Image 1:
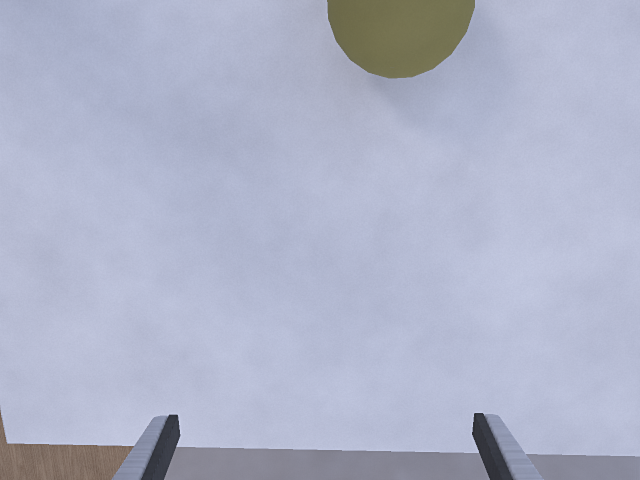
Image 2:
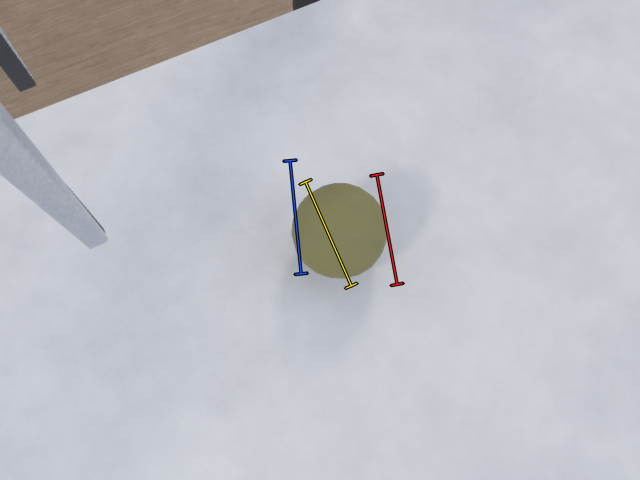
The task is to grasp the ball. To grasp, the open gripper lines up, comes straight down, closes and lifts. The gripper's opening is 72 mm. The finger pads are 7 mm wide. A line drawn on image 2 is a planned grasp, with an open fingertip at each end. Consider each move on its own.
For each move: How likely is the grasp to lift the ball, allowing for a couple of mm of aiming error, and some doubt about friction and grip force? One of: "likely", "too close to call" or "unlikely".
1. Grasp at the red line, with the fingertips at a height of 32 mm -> unlikely
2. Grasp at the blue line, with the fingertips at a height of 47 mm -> unlikely
